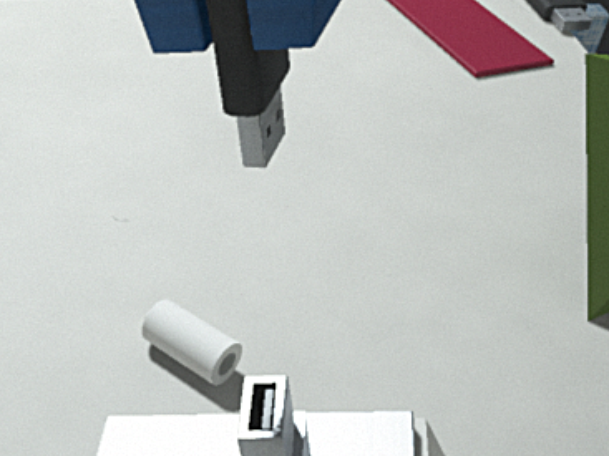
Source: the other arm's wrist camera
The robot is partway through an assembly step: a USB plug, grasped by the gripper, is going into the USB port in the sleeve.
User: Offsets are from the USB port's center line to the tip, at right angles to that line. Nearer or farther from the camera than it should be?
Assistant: farther
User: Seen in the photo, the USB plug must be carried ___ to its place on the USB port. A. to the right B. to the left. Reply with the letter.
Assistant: B
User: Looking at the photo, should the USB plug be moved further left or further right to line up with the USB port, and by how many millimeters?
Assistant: Further left, 8.2 mm
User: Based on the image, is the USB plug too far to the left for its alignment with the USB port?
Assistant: No
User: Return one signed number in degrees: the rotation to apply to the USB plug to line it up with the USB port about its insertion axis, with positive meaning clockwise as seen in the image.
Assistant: -14
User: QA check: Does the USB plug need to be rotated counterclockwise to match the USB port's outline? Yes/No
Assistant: Yes
